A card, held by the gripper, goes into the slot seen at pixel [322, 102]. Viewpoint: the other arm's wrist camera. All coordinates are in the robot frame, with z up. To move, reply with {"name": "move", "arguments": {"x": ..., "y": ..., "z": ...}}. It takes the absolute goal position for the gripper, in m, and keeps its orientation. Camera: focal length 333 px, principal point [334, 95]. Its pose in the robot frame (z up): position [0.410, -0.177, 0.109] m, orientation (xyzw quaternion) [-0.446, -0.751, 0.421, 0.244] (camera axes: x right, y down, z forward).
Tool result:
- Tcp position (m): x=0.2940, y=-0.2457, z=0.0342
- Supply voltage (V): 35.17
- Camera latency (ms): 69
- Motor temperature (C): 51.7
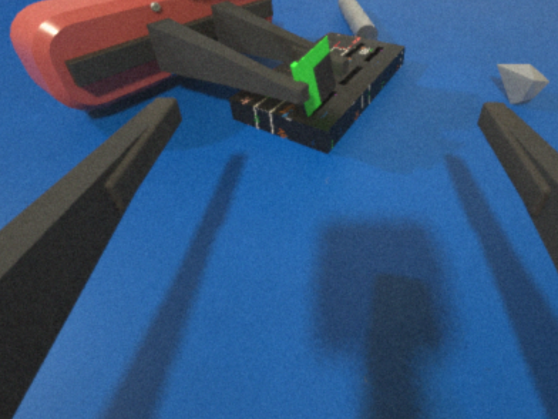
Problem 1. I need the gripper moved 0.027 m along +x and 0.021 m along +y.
{"name": "move", "arguments": {"x": 0.3210, "y": -0.2247, "z": 0.0342}}
